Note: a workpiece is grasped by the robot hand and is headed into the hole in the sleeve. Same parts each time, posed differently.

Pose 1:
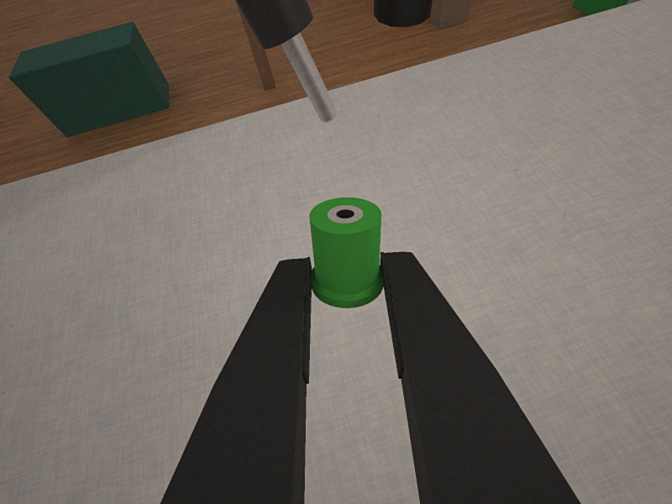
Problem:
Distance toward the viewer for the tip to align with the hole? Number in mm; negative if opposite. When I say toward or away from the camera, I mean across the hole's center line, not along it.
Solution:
+1.3
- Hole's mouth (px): (345, 214)
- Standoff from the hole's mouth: 23.0 mm

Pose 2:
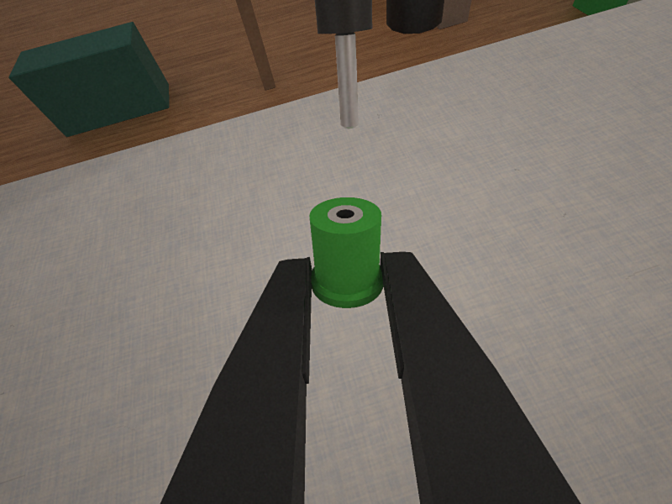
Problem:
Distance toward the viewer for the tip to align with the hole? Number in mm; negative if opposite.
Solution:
+3.2
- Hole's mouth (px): (345, 214)
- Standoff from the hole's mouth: 20.5 mm

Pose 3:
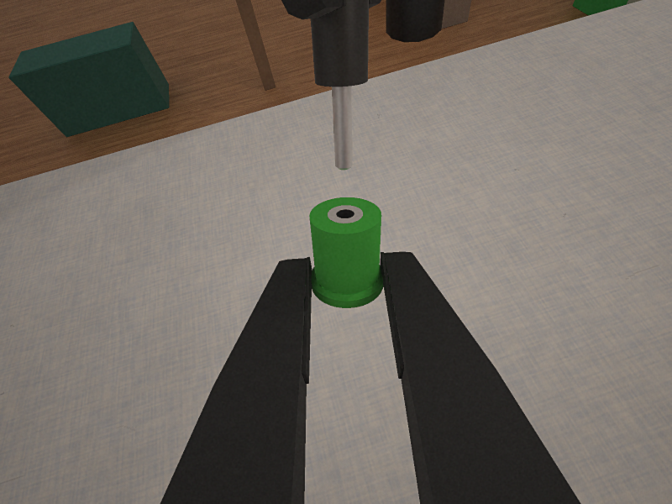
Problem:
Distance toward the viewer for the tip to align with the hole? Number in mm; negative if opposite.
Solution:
0.0
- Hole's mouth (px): (345, 214)
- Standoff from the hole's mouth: 12.3 mm

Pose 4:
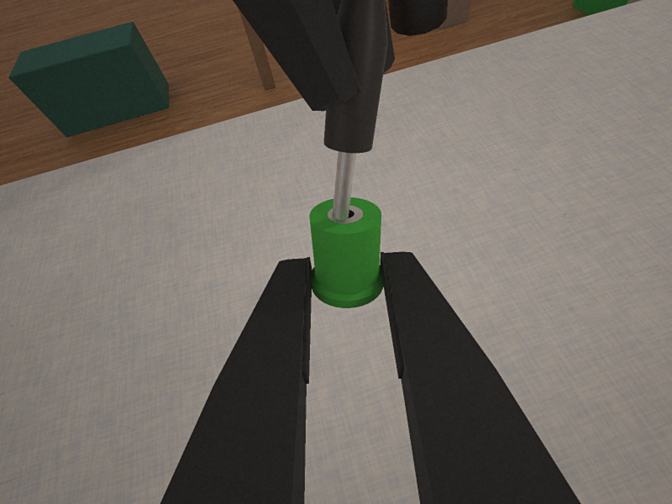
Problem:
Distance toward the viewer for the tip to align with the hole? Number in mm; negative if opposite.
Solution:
-2.6
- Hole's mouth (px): (345, 214)
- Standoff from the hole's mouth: 0.3 mm

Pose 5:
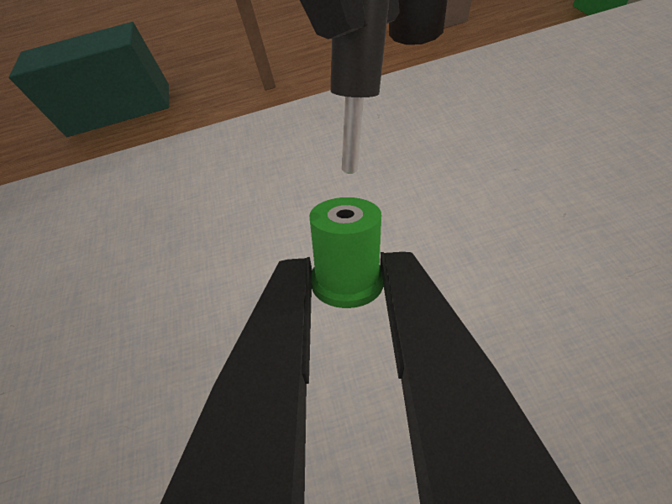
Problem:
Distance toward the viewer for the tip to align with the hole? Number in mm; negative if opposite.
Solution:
+4.4
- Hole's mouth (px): (345, 214)
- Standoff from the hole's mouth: 9.4 mm

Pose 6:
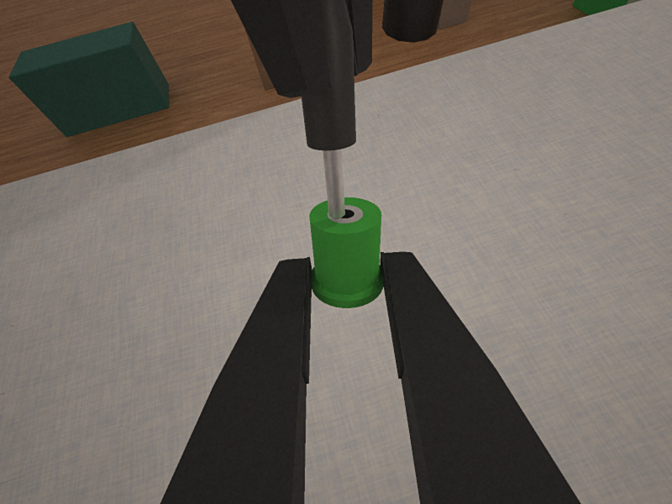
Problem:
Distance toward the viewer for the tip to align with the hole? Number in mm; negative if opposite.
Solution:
-2.9
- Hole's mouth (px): (345, 214)
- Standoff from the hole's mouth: 1.3 mm

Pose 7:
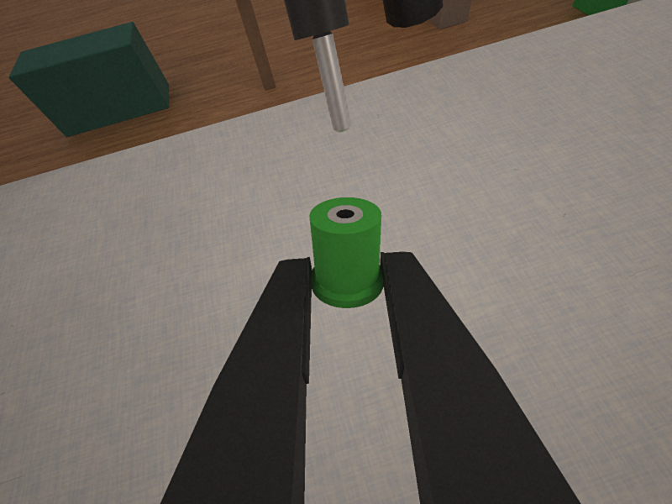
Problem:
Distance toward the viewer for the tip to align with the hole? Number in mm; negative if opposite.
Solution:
-0.2
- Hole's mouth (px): (345, 214)
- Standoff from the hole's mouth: 20.9 mm
